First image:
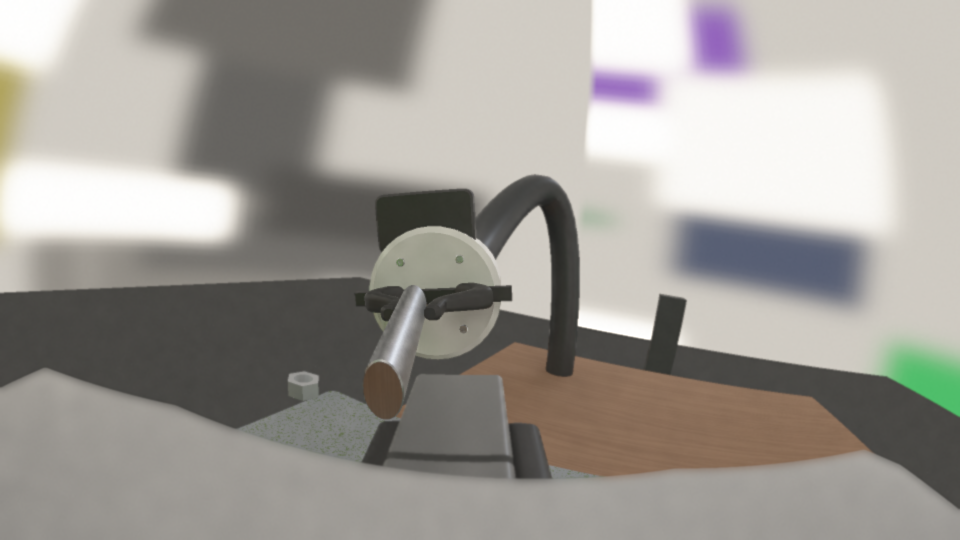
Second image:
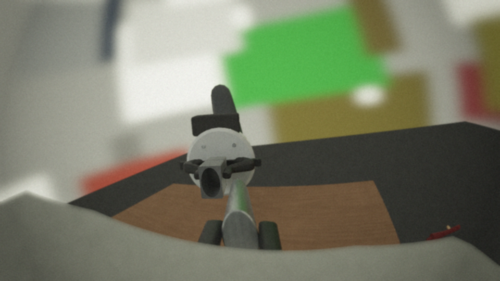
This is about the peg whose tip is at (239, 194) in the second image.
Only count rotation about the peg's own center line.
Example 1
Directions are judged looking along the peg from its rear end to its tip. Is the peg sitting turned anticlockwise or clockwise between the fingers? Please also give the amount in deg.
9 degrees anticlockwise

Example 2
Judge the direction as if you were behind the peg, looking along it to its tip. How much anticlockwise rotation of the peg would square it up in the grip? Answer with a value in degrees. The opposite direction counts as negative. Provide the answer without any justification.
-9

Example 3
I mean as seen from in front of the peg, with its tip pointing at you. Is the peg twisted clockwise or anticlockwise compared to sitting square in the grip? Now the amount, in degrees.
9 degrees clockwise
